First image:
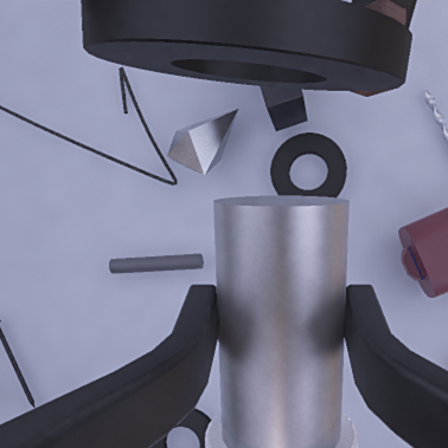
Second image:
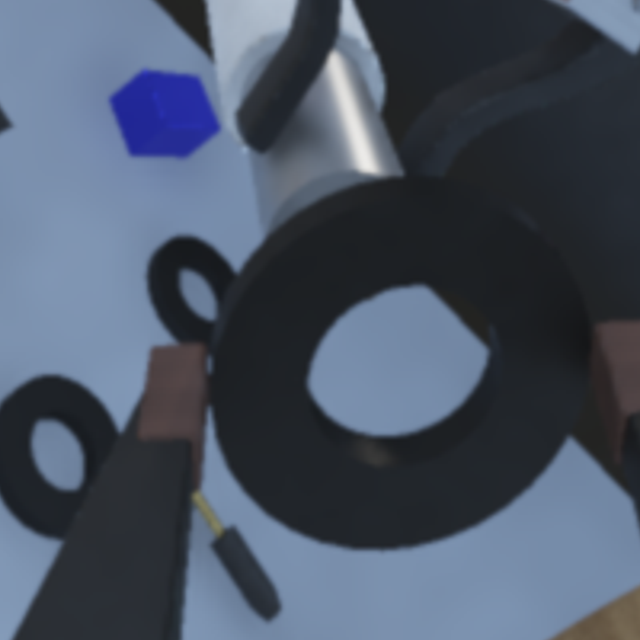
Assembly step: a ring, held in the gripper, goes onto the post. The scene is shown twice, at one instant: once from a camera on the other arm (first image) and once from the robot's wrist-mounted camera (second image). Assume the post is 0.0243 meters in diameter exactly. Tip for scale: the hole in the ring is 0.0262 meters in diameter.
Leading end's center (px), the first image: (249, 72)
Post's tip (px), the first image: (281, 200)
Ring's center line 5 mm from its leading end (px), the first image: (251, 40)
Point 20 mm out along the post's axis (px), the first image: (281, 81)
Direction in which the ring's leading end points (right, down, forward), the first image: [-0.09, 0.94, 0.31]
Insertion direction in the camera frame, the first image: [0.00, 0.97, 0.25]
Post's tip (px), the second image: (344, 240)
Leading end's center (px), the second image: (398, 349)
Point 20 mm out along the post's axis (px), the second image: (367, 324)
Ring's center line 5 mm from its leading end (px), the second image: (404, 370)
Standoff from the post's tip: 21 mm
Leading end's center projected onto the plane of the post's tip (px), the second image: (369, 257)
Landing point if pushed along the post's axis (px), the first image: (251, 200)
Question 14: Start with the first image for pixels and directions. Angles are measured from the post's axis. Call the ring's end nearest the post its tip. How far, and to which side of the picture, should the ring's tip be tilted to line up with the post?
5° to the right
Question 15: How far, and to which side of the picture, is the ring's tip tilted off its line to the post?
5° to the left
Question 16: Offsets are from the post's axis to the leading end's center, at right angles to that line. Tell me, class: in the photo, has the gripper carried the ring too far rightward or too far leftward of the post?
It has carried it too far leftward.
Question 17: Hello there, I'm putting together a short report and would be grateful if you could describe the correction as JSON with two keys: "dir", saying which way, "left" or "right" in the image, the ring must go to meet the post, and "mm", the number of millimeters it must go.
{"dir": "right", "mm": 5}
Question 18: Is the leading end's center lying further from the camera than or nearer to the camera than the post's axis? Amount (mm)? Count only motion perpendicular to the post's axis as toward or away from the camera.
Further, 1 mm
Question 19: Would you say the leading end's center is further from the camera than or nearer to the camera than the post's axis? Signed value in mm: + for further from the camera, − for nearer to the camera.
1
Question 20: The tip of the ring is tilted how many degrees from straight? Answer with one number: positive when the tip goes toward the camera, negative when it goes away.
-4°
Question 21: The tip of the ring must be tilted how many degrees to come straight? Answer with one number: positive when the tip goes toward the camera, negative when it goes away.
+4°
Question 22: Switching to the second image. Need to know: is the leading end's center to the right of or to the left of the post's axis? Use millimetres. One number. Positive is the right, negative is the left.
3
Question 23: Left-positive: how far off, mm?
-3 mm
